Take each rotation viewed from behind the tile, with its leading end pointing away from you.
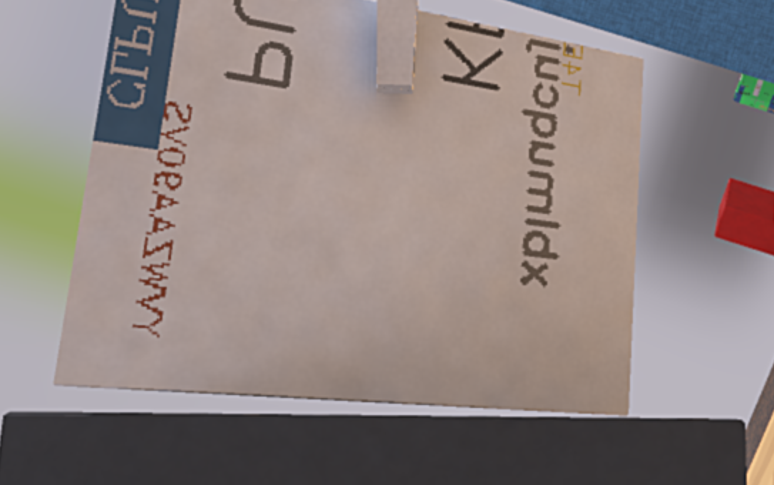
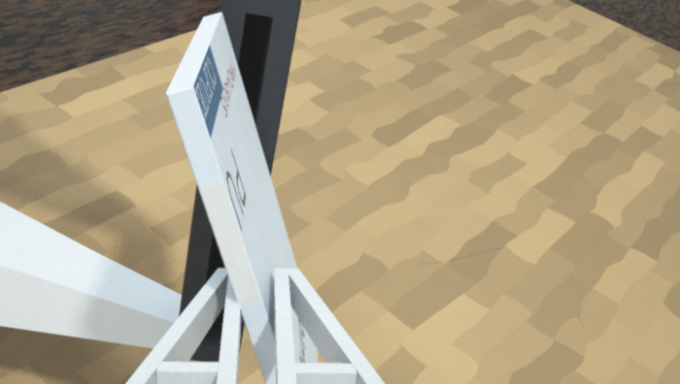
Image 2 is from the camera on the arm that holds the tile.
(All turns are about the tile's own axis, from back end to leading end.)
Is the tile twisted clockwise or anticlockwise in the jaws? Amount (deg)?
Anticlockwise, 16 degrees
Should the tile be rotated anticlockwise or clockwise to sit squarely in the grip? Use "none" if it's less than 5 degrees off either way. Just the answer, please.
Clockwise
